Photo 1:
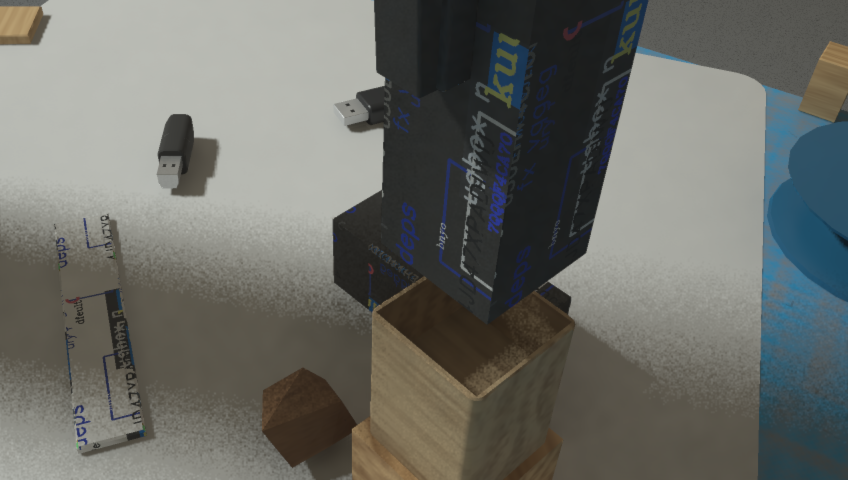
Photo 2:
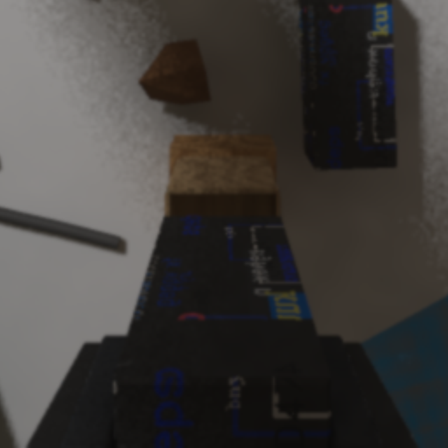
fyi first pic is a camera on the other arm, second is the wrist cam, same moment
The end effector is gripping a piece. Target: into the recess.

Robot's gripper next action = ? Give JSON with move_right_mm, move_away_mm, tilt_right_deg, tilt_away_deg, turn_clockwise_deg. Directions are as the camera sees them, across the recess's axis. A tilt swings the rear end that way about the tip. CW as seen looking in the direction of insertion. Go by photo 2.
{"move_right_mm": 0.0, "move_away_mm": 0.0, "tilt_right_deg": 0, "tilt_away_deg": 0, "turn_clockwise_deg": 0}
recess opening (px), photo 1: [474, 316]
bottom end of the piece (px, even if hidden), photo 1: [483, 250]
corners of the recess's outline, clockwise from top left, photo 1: [375, 311], [472, 249], [572, 322], [476, 396]
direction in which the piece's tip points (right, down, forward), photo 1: [-0.05, 0.74, 0.67]
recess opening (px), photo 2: [222, 246]
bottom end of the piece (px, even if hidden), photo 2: [222, 273]
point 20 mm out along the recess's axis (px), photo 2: [222, 272]
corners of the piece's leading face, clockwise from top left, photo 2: [166, 218], [278, 218], [278, 329], [166, 329]
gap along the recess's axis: 20.9 mm
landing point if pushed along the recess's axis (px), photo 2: [222, 246]
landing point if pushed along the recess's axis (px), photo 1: [474, 316]
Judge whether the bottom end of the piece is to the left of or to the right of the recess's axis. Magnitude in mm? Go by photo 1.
0.0 mm
